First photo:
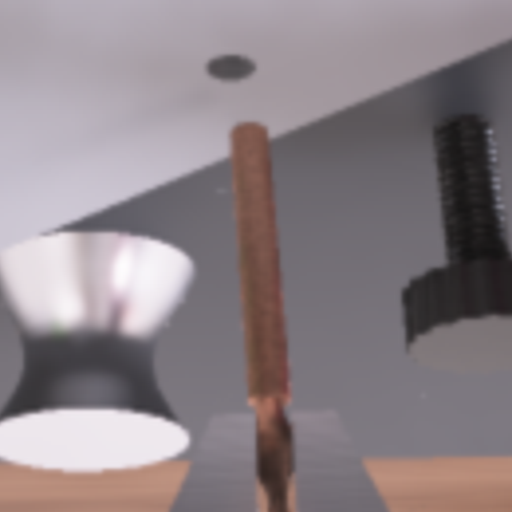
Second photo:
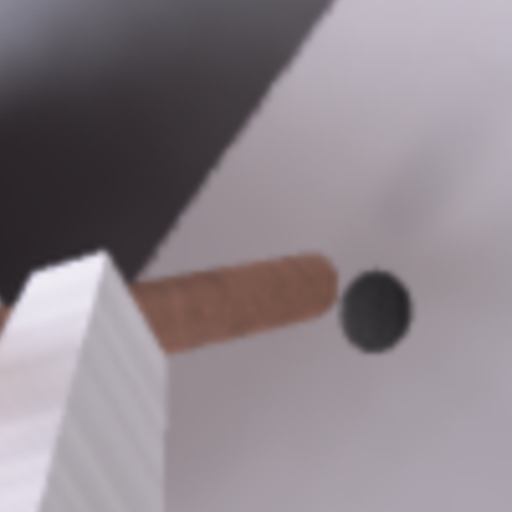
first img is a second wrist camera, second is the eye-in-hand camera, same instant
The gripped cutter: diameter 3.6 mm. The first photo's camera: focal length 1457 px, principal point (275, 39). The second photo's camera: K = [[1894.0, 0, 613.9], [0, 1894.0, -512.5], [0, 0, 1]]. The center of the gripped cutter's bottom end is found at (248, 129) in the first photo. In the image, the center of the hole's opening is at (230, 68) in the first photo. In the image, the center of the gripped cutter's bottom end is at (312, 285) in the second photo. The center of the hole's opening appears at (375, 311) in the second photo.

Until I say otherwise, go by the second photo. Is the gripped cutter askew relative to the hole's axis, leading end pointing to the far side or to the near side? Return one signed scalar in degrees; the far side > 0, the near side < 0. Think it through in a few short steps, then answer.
If it were straight, the gripped cutter would be seen about 22° from end-on
It's seen about 24° from end-on
Its tail end leans 24 - 22 = 2° to the far side, so its leading end points to the near side
Final answer: -2
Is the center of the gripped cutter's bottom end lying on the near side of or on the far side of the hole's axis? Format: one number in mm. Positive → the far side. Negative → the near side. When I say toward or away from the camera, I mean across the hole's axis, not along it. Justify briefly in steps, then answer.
The second photo: leading end at (312, 285), hole at (375, 311)
The first photo: leading end at (248, 129), hole at (230, 68)
Let g be the gap along the axis, d the offset away from the second photo's camera, and s the offset downward in the second photo
s ≈ -2.0 mm
In the second photo it looks 3.4 mm out along the axis: 0.34 g + 0.94 d + 0.02 s = 3.4
In the first photo it looks 5.7 mm out along the axis: 0.86 g + 0.04 d - 0.51 s = 5.7
Solving: g = 5.4 mm, d = 1.7 mm
Final answer: 1.7
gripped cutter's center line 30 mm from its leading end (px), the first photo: (274, 453)
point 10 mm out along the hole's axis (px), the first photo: (233, 164)
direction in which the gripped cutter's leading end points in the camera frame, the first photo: [-0.08, -0.83, 0.54]
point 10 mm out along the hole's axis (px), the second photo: (313, 323)
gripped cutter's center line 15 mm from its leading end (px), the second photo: (191, 310)
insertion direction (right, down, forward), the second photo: [0.23, 0.33, 0.91]
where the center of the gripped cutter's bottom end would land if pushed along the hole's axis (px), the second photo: (346, 280)
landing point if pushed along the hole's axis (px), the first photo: (247, 79)
